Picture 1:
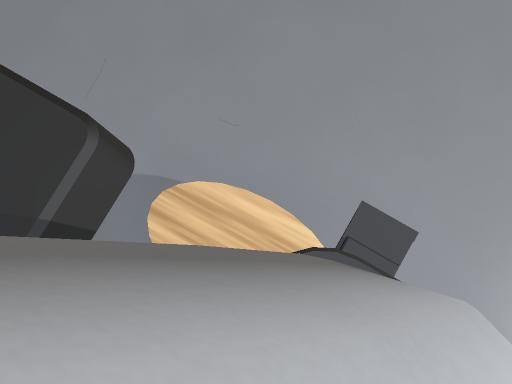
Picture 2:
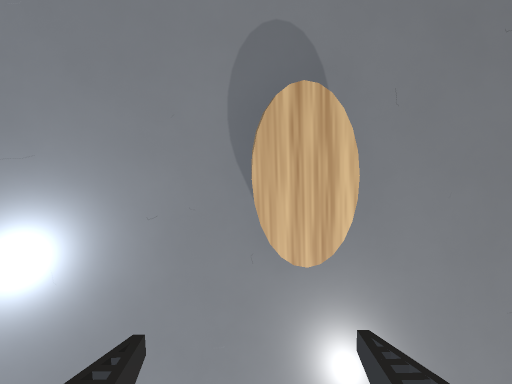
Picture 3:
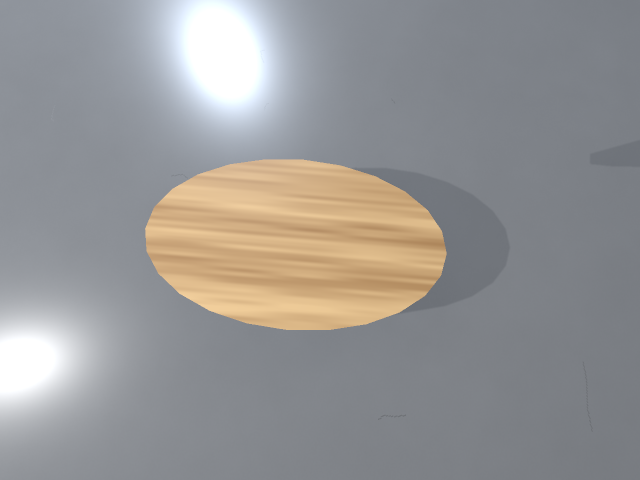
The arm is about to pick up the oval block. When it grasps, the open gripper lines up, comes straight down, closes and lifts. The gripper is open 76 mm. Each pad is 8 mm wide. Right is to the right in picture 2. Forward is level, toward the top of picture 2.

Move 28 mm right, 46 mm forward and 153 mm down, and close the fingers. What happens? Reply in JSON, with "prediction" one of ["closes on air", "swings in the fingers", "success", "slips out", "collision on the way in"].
{"prediction": "collision on the way in"}
